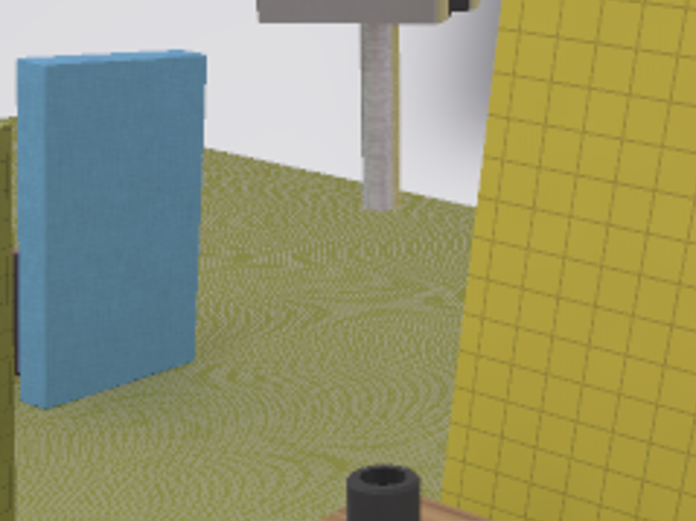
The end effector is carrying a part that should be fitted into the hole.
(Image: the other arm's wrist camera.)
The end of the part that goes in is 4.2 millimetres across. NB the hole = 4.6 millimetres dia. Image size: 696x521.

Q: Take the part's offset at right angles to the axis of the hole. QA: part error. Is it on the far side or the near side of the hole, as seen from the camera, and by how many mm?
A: Far side, 30.7 mm
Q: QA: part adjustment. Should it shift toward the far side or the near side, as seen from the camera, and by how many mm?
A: Near side, 30.7 mm
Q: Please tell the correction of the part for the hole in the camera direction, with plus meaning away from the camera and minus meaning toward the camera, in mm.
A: -30.7 mm
